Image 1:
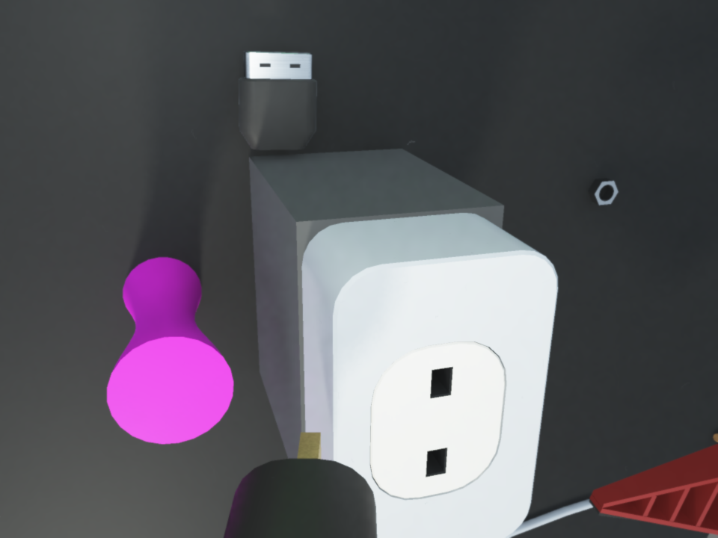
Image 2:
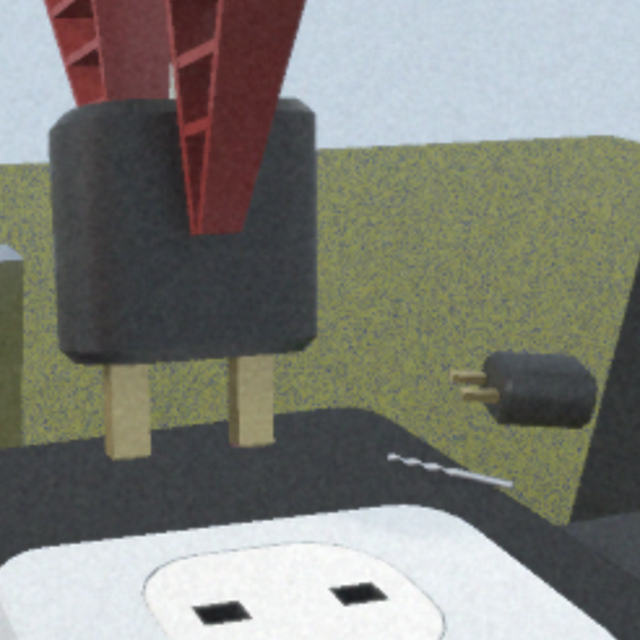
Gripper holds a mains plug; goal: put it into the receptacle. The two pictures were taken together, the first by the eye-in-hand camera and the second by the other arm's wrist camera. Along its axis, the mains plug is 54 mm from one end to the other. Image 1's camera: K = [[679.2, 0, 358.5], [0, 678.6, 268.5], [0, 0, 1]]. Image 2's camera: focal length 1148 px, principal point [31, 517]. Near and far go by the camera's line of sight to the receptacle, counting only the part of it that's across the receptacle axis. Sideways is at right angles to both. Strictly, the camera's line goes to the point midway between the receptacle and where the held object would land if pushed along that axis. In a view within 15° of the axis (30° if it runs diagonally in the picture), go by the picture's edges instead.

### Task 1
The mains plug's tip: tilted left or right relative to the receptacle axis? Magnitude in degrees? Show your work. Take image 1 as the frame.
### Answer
Tip at [312, 487]
10 mm back along its center line: [309, 521]
If it were straight, that would be at [324, 520]
The difference has a component of 13.7 px left
At about 5.2 px/mm, that's 13.7 / 5.2 = 2.6 mm
Its tail end leans asin(2.6 / 10) = 15° that way, so its tip points right
Answer: right, 15°
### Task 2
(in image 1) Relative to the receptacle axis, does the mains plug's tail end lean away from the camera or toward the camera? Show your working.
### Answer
Tip at [312, 487]
10 mm back along its center line: [309, 521]
If it were straight, that would be at [324, 520]
The difference has a component of 4.8 px toward the camera
At about 3.9 px/mm, that's 4.8 / 3.9 = 1.2 mm
Its tail end leans asin(1.2 / 10) = 7° that way, so its tip points away from the camera
Answer: toward
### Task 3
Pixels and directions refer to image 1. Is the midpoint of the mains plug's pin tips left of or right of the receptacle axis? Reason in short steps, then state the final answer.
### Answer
Tip at [312, 487], receptacle at [439, 423]
Gap along the axis ≈ 10.1 mm
Pushed straight in, it lands at [302, 458]
Its miss has a component of 137.3 px left
Scale that way ≈ 4.4 px/mm
Offset = 137.3 / 4.4 = 31.2 mm
Answer: left
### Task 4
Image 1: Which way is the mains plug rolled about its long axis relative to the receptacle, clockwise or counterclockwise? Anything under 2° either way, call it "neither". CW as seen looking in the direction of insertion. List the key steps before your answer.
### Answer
Across its tip, its midline runs from [303, 487] to [322, 487]
Matched to the receptacle, that would run from [303, 487] to [322, 488]
So it's rolled about 1° counterclockwise
Answer: neither
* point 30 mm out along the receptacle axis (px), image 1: [499, 508]
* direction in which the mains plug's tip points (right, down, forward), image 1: [0.00, -0.36, 0.93]
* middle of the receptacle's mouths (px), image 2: [291, 603]
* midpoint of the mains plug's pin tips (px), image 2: [190, 451]
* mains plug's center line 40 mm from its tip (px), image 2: [183, 202]
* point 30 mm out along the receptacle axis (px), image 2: [318, 413]
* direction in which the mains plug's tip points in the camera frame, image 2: [0.06, 0.98, 0.20]
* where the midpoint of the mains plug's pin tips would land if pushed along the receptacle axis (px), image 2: [185, 505]
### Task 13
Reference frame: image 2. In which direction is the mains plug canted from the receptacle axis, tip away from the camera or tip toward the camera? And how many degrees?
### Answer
toward, 15°
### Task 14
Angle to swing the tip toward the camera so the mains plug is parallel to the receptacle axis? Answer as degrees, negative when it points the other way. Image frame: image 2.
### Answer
-15
